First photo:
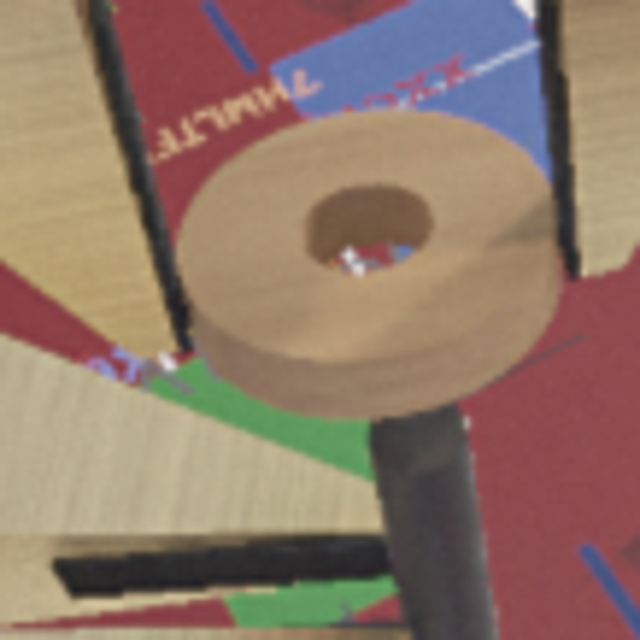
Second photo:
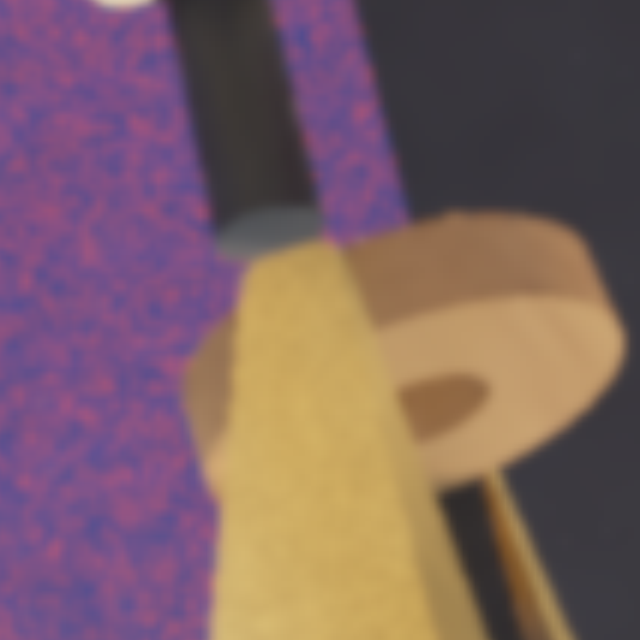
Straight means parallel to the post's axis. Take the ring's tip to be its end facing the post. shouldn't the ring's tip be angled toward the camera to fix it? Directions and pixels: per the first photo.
no

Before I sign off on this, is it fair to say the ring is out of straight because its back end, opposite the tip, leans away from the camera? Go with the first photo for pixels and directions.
Yes

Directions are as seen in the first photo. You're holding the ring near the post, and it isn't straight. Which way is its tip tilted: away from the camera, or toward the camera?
toward

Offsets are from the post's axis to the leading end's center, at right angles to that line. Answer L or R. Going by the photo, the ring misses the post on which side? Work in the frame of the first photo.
L

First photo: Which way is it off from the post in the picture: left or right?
Left

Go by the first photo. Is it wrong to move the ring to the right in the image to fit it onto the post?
No

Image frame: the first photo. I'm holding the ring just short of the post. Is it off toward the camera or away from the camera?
It's off away from the camera.

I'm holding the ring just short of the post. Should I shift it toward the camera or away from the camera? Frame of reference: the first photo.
I should shift it toward the camera.

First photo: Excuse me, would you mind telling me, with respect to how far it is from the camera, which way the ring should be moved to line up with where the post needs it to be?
Nearer the camera
